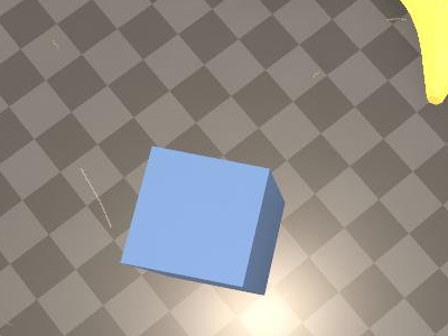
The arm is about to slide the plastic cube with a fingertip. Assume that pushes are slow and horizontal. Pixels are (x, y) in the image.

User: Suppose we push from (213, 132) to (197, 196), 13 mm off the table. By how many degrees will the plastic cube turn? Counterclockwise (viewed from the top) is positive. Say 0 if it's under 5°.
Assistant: 21

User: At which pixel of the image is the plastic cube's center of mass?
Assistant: (214, 228)
